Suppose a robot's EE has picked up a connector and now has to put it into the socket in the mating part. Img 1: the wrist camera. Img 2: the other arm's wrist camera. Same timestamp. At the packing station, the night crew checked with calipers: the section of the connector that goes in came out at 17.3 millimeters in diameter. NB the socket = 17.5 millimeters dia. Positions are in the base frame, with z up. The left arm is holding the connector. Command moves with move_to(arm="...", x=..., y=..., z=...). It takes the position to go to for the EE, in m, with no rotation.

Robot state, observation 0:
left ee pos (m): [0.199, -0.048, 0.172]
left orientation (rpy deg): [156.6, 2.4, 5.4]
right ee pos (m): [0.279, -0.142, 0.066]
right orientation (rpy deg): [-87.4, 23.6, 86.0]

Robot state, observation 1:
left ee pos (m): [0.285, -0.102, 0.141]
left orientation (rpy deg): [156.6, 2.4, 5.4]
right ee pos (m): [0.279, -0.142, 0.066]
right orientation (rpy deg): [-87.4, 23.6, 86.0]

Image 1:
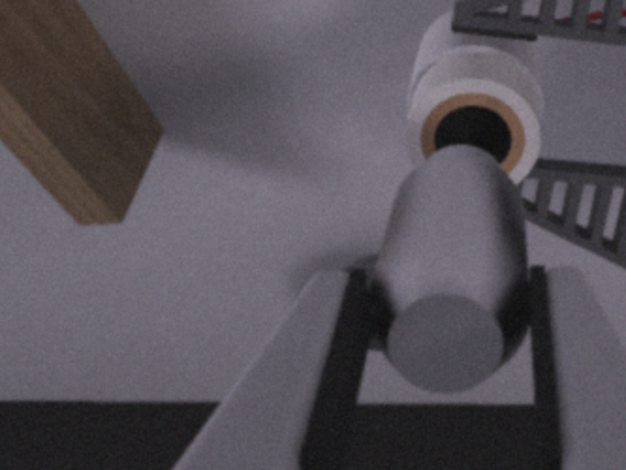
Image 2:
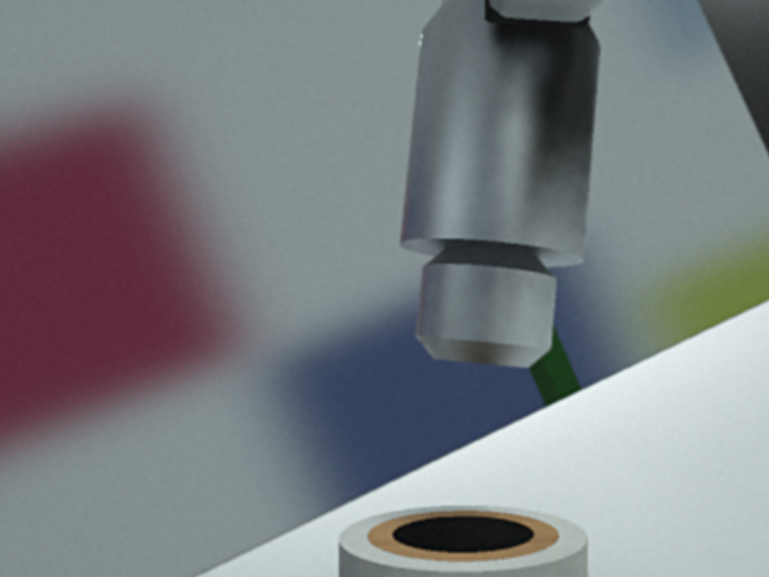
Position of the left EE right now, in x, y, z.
[0.285, -0.102, 0.141]

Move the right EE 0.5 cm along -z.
move_to(arm="right", x=0.279, y=-0.142, z=0.061)
